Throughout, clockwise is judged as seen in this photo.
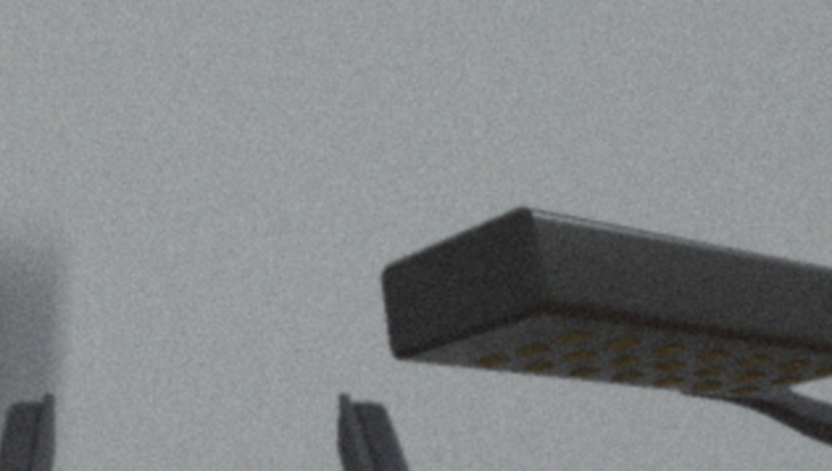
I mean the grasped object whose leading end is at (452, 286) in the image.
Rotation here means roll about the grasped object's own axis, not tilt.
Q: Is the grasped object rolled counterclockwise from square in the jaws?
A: no
